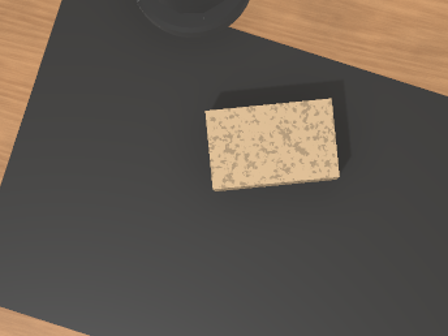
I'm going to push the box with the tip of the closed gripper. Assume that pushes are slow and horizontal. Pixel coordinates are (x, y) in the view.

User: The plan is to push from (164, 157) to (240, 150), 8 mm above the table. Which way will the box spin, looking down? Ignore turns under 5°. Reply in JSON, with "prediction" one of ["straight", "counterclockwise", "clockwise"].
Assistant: {"prediction": "straight"}
